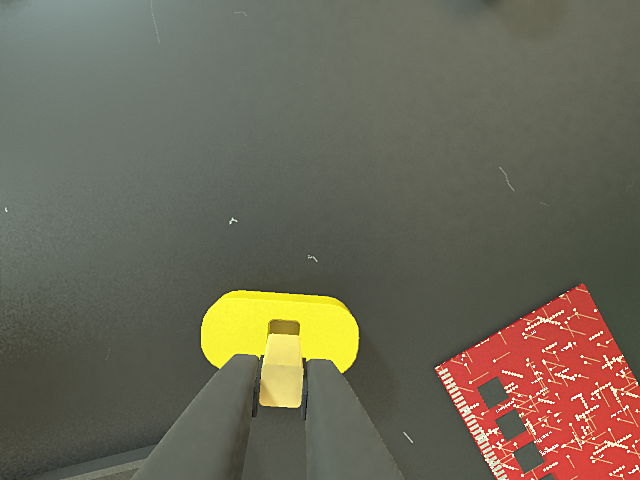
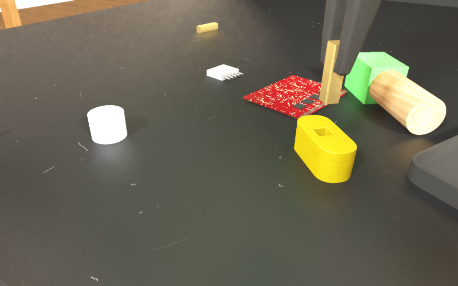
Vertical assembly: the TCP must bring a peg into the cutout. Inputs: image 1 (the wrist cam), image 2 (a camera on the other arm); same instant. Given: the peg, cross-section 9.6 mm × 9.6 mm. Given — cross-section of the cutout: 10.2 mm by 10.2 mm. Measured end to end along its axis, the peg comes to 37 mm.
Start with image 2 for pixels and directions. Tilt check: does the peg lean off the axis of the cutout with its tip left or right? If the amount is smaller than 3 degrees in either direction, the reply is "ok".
ok
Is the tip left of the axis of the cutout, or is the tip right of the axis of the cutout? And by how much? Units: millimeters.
Left, 0.1 mm
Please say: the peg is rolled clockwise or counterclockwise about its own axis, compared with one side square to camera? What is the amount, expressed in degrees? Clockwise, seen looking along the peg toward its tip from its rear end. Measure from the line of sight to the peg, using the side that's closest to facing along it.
Hard to tell from this view: somewhere between 22 degrees counterclockwise and 52 degrees counterclockwise. A closer look or another angle would help.
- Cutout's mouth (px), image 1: (284, 336)
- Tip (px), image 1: (283, 350)
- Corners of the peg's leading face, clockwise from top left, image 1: (268, 333), (301, 335), (298, 368), (265, 366)
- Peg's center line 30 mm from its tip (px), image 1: (281, 378)
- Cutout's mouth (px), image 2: (323, 131)
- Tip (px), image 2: (328, 100)
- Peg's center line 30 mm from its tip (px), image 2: (336, 53)
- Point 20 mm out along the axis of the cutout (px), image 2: (328, 103)
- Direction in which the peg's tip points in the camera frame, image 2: [-0.02, 0.86, 0.51]
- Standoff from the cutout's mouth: 22.0 mm
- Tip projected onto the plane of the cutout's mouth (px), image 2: (323, 131)
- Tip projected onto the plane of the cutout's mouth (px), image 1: (284, 336)
